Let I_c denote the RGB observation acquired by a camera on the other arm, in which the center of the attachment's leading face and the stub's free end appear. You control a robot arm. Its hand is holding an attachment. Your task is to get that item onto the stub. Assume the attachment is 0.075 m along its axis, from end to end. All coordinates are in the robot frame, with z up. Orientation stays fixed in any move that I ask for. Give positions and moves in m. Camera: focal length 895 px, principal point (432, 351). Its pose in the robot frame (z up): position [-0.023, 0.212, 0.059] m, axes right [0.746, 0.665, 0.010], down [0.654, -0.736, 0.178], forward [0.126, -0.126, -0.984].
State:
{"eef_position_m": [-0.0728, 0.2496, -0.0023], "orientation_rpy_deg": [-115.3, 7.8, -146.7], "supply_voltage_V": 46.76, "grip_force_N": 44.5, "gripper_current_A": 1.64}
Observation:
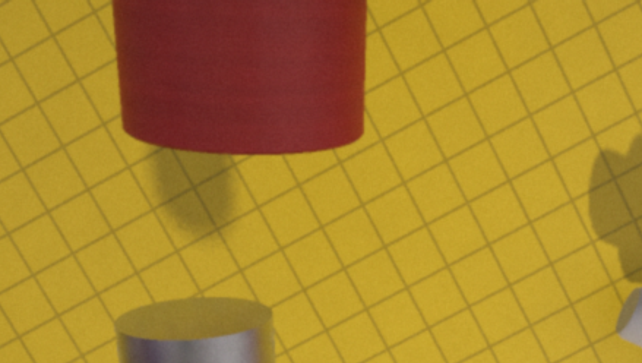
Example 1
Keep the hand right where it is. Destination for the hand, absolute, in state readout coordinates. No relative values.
[-0.0728, 0.2496, -0.0023]
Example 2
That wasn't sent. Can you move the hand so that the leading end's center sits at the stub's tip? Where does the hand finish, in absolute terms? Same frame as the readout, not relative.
[-0.0652, 0.2377, 0.0081]
